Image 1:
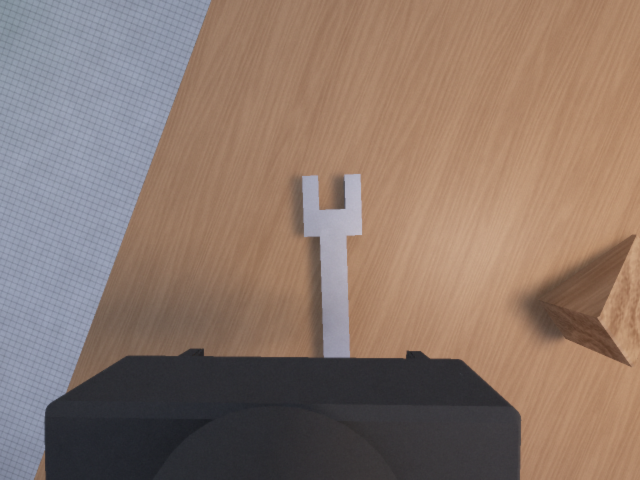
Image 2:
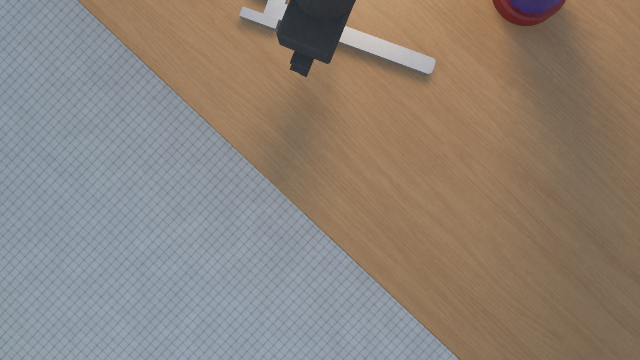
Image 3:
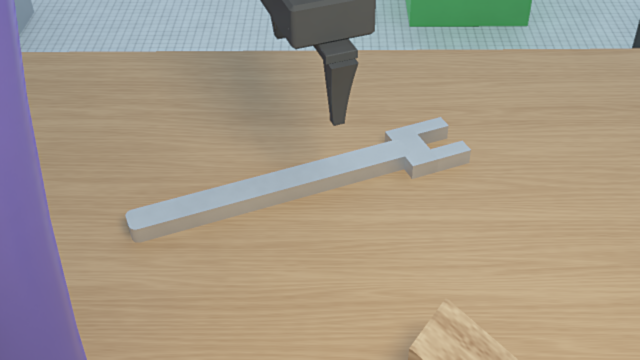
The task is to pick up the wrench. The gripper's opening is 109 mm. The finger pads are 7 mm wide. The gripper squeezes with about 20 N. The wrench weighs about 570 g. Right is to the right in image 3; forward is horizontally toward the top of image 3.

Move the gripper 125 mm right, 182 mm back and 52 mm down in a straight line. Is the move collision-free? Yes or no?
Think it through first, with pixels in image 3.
Path of the gripper's tip: [306, 76] to [534, 334]
Height above the table: 80 mm to 28 mm
Nothing is in the way.
Answer: Yes
